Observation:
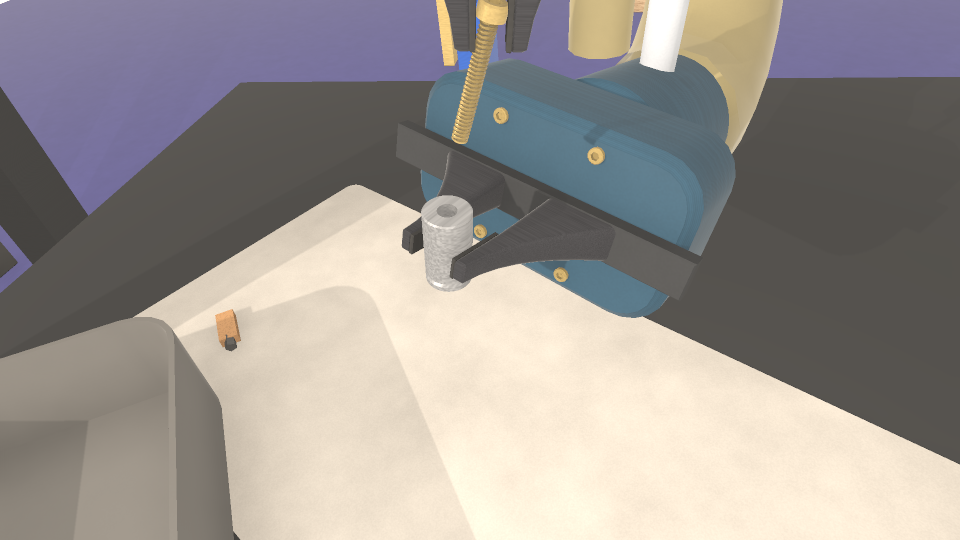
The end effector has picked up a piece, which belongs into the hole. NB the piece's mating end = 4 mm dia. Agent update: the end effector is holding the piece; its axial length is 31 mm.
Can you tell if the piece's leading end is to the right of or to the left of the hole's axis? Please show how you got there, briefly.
Tip at (459, 139), hole at (447, 210)
Gap along the axis ≈ 19.7 mm
Pushed straight in, it lands at (460, 206)
Its miss has a component of 13.2 px to the right
Scale that way ≈ 3.94 px/mm
Offset = 13.2 / 3.94 = 3.4 mm
Answer: Right
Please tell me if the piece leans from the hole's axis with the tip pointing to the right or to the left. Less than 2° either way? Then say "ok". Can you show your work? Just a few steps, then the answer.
Tip at (459, 139)
30 mm back along its center line: (493, 7)
If it were straight, that would be at (458, 3)
The difference has a component of 35.0 px to the right
At about 5.23 px/mm, that's 35.0 / 5.23 = 6.7 mm
Its back end leans asin(6.7 / 30) = 13° that way, so its tip points to the left
Answer: Left
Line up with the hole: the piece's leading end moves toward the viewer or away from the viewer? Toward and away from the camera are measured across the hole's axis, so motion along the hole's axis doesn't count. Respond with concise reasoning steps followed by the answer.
Tip at (459, 139), hole at (447, 210)
Gap along the axis ≈ 19.7 mm
Pushed straight in, it lands at (460, 206)
Its miss has a component of 4.3 px away from the viewer
Scale that way ≈ 2.54 px/mm
Offset = 4.3 / 2.54 = 1.7 mm
Answer: Toward
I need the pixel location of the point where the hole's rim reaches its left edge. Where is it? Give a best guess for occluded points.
(436, 210)
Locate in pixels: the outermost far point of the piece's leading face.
(459, 134)
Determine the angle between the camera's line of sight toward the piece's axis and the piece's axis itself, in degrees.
58°
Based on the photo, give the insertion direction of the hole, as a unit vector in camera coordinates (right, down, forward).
[-0.02, 0.69, 0.72]
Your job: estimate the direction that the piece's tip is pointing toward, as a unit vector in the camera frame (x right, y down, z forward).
[-0.24, 0.68, 0.69]
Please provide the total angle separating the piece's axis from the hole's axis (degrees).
13°
